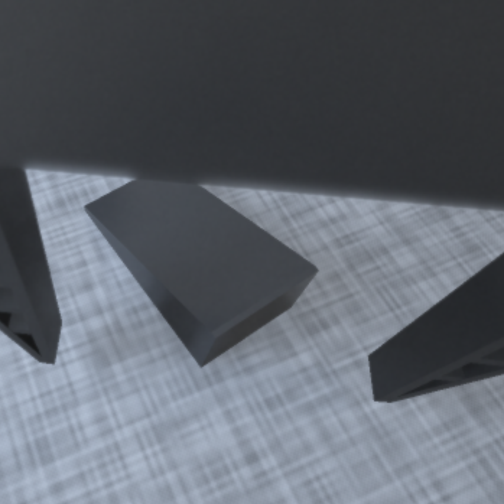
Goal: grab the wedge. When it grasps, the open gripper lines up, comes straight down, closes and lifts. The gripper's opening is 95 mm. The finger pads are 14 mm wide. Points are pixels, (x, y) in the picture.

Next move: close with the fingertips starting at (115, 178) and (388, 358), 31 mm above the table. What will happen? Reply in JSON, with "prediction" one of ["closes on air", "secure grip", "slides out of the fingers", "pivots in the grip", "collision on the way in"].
{"prediction": "closes on air"}
